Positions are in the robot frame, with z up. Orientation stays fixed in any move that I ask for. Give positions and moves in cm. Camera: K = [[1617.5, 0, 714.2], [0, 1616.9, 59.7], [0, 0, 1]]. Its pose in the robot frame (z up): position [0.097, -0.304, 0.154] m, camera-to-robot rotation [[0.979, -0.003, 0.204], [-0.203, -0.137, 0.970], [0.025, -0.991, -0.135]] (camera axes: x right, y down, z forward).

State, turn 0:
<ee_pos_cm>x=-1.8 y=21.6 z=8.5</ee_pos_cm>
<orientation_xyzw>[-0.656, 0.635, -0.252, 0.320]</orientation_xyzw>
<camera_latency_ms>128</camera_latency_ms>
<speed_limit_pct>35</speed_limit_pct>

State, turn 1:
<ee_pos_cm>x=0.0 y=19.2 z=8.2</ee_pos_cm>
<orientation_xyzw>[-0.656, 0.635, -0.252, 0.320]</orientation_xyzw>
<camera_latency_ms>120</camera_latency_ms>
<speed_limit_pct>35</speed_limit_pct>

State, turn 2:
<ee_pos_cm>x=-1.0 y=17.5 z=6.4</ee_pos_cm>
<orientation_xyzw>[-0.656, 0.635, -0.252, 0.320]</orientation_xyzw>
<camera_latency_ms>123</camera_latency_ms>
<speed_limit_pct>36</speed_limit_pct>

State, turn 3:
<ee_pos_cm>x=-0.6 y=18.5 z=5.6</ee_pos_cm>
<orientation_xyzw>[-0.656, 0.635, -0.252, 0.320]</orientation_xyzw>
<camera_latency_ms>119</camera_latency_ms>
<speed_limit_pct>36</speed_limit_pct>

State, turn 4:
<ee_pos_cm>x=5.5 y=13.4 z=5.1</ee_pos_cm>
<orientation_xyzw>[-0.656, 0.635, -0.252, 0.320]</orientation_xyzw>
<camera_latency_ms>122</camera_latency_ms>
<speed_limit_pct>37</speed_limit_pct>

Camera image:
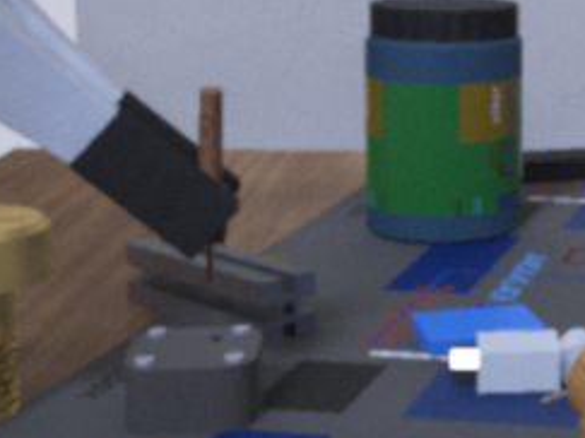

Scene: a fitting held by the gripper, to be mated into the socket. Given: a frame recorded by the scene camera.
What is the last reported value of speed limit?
37%

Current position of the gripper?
x=5.5 y=13.4 z=5.1

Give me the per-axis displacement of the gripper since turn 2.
x=6.5 y=-4.1 z=-1.3
